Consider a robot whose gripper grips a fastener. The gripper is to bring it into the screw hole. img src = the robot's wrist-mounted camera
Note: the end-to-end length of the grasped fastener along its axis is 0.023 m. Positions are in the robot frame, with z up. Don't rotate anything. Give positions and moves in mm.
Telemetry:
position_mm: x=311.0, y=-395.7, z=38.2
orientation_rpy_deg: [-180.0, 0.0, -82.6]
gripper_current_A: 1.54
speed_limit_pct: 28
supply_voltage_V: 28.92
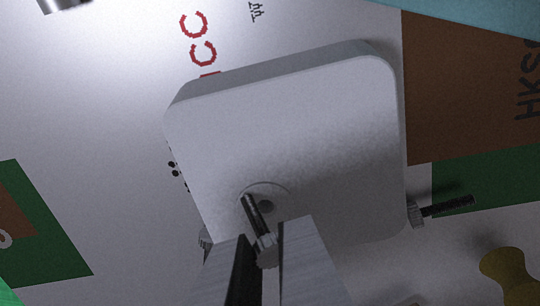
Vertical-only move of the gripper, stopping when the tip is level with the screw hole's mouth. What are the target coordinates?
x=311.0, y=-395.7, z=37.4
